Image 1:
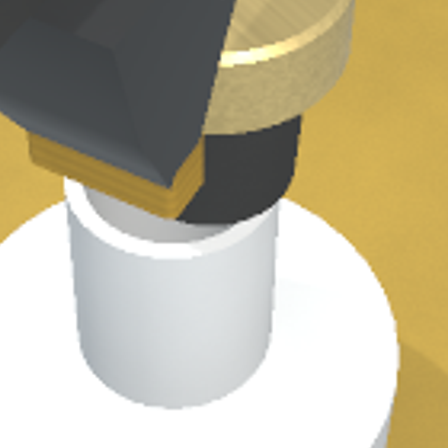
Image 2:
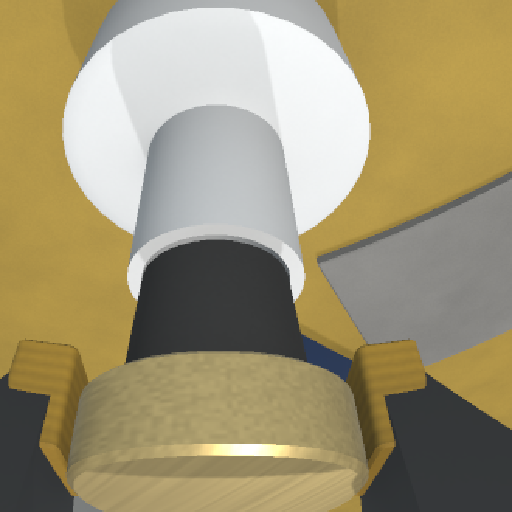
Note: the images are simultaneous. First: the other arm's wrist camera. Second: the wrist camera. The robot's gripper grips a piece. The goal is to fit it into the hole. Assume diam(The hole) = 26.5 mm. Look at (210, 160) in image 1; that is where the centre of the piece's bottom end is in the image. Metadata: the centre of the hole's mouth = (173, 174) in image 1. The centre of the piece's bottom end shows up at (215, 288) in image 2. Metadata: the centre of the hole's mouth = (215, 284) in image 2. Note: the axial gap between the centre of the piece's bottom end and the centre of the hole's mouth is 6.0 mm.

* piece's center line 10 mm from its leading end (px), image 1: (211, 112)
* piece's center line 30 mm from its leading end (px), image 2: (217, 450)
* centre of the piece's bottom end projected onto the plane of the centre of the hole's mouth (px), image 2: (215, 262)
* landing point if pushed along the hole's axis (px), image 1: (210, 188)

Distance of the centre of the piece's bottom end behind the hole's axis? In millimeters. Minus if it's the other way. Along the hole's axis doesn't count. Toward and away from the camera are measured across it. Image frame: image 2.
-6.2

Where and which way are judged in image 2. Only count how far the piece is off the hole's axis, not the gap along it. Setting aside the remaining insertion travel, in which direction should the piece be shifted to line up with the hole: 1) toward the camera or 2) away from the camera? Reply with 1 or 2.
2

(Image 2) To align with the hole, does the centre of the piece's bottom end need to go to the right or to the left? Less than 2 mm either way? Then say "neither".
neither

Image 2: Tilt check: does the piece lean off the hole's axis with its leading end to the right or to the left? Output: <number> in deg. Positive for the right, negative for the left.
-1

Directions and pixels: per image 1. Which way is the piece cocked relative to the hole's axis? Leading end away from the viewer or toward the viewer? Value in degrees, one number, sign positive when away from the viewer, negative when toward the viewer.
0
